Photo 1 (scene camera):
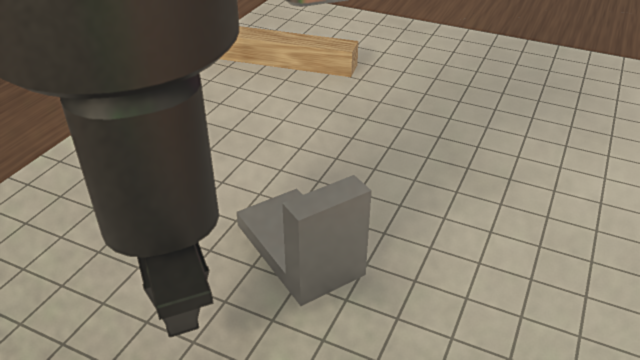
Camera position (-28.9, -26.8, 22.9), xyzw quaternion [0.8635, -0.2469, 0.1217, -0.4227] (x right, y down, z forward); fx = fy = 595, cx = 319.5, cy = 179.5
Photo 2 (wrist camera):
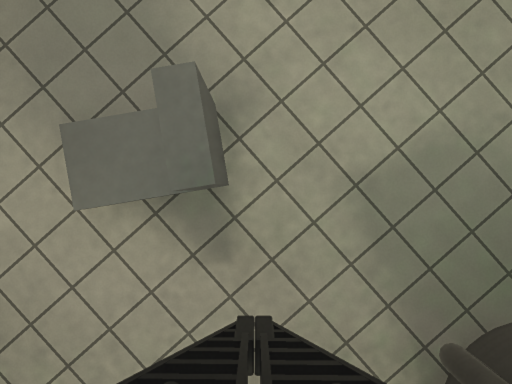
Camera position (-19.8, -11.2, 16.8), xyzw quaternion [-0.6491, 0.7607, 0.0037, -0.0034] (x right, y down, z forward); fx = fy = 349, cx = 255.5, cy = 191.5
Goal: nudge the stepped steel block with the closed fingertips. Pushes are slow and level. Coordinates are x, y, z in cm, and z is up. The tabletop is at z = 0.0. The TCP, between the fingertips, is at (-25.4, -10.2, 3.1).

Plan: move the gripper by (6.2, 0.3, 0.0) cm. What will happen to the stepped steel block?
It slides, and turns counterclockwise by about 10° (seen from above).

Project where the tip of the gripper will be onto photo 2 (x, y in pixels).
(221, 176)

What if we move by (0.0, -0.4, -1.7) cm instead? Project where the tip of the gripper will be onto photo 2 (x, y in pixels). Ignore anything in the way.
(263, 314)

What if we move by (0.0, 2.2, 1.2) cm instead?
(192, 354)

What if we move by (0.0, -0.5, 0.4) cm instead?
(268, 333)

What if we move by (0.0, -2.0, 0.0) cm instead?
(305, 323)

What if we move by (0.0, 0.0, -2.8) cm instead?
(253, 306)
